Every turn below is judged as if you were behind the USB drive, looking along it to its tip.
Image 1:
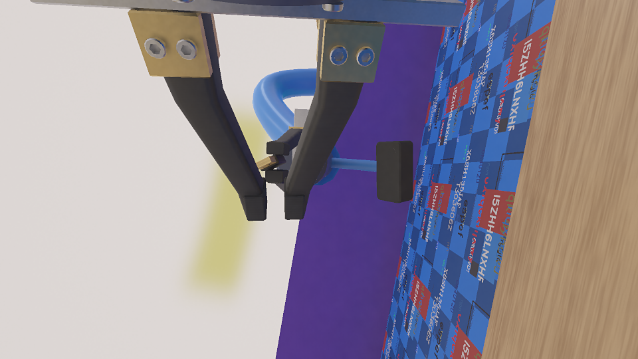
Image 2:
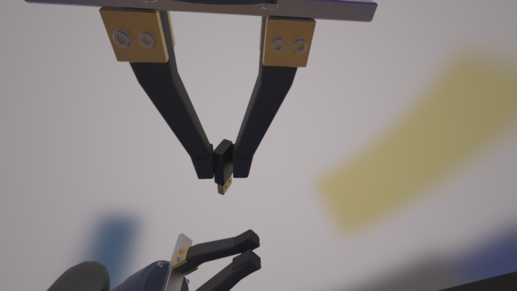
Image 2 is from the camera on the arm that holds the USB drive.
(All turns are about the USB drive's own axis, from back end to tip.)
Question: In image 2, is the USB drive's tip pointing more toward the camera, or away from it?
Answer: away

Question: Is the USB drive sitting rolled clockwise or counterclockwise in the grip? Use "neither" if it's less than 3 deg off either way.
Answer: clockwise
